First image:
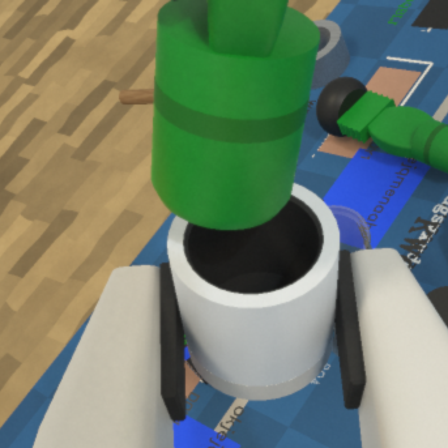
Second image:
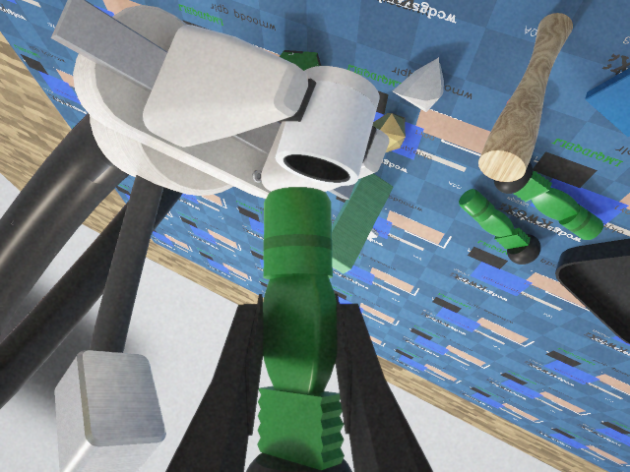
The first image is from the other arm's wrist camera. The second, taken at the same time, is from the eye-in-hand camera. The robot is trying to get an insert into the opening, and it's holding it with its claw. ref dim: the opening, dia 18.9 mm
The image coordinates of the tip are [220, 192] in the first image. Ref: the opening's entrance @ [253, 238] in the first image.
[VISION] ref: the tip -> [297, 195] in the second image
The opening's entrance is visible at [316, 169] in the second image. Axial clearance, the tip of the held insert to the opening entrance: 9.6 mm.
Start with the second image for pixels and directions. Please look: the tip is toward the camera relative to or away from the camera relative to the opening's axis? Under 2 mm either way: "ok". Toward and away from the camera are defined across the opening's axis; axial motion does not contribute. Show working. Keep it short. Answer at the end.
The second image: tip at [297, 195], opening at [316, 169]
The first image: tip at [220, 192], opening at [253, 238]
Let g be the gap along the axis, d the offset away from the second image's camera, and s the offset to the right in the second image
s ≈ -3.1 mm
In the second image it looks 8.4 mm out along the axis: 0.95 g + 0.31 d = 8.4
In the first image it looks 6.3 mm out along the axis: 0.65 g - 0.59 d + 0.47 s = 6.3
Solving: g = 9.7 mm, d = -2.5 mm
=> Toward
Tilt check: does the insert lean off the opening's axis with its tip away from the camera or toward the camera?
Away
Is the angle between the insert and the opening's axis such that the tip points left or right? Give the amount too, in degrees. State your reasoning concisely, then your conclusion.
Tip at [297, 195]
50 mm back along its center line: [298, 383]
If it were straight, that would be at [245, 375]
The difference has a component of 52.5 px right
At about 3.88 px/mm, that's 52.5 / 3.88 = 13.5 mm
Its back end leans asin(13.5 / 50) = 16° that way, so its tip points left
=> Left, 16 deg
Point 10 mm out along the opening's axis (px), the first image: [249, 188]
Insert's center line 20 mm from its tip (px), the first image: [236, 48]
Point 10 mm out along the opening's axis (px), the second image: [307, 201]
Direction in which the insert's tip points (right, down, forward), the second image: [-0.01, -0.98, 0.21]
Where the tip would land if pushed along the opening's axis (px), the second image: [306, 163]
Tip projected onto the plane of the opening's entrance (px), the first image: [226, 240]
